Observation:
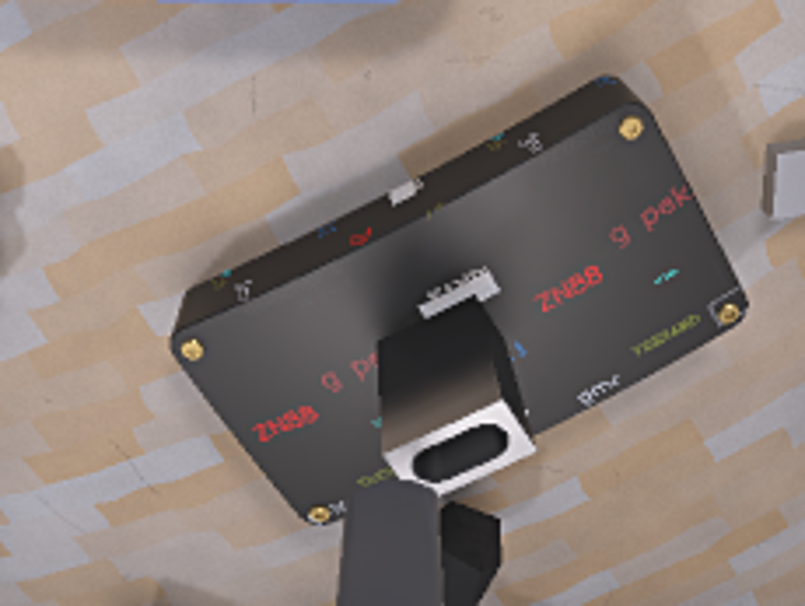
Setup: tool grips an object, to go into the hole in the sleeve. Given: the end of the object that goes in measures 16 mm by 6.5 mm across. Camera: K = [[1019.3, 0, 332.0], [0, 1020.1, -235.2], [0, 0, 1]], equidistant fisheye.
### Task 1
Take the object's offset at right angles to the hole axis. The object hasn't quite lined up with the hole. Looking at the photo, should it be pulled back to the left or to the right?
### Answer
It should be pulled back to the right.

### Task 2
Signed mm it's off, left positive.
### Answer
13 mm

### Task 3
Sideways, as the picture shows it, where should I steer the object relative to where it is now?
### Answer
Further right

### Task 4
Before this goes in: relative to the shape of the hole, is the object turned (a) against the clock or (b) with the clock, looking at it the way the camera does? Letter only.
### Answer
b

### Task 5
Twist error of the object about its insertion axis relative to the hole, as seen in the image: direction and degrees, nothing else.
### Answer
clockwise 19°

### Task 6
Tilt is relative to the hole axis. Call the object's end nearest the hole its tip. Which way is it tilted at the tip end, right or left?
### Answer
right

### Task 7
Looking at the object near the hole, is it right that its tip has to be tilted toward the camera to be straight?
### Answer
Yes

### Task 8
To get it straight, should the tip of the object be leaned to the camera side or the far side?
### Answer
Lean it 4° to the camera side.

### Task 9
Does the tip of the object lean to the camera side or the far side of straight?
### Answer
It leans to the far side, by 4°.
